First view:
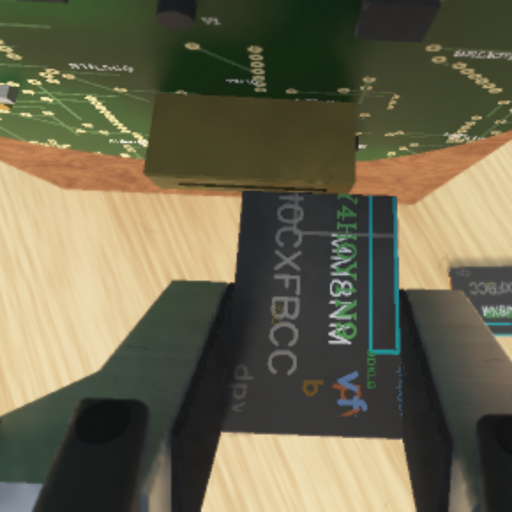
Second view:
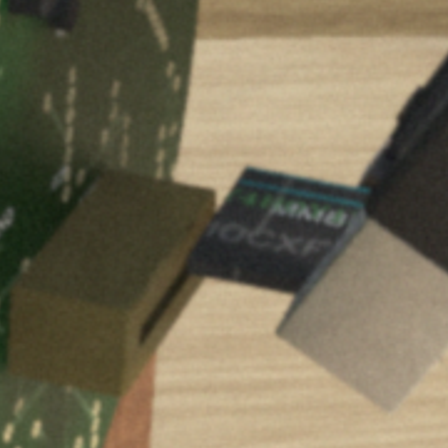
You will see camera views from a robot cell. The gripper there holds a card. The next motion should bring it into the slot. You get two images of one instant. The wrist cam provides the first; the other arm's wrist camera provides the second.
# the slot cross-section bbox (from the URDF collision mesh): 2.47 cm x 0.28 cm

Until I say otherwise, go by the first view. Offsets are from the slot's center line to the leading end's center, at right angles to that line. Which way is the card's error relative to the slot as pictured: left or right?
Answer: Right

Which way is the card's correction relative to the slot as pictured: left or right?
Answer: Left

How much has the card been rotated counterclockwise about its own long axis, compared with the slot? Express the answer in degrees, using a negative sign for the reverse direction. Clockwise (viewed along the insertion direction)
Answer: 3.0

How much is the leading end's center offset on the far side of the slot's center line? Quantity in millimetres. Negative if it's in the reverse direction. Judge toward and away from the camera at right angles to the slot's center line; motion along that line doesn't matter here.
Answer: -5
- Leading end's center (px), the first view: (319, 194)
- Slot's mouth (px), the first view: (252, 187)
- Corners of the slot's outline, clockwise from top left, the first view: (175, 182), (327, 189), (326, 192), (178, 185)
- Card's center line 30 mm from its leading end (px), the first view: (312, 417)
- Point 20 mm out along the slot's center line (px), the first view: (241, 319)
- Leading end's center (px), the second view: (215, 217)
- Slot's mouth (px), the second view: (173, 290)
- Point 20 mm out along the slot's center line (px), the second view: (340, 324)
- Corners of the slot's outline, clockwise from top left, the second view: (205, 235), (204, 256), (139, 349), (140, 327)
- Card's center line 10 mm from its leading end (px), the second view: (297, 233)
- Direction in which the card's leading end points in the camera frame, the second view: [-0.97, -0.19, 0.17]
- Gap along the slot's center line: 1 mm
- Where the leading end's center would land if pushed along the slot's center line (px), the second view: (204, 215)
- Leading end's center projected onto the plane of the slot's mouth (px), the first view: (319, 184)
